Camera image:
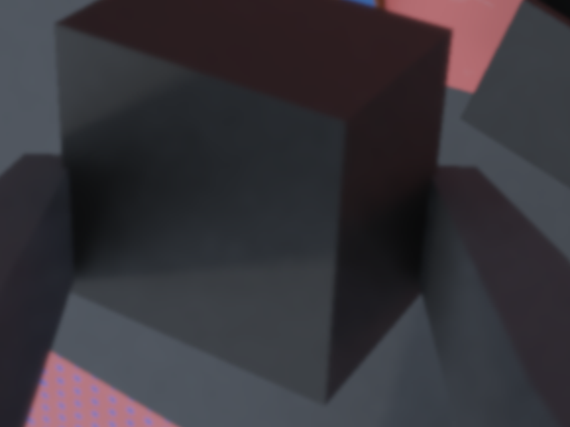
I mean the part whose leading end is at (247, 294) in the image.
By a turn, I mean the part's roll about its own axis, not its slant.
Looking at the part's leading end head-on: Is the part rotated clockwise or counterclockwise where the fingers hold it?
Counterclockwise
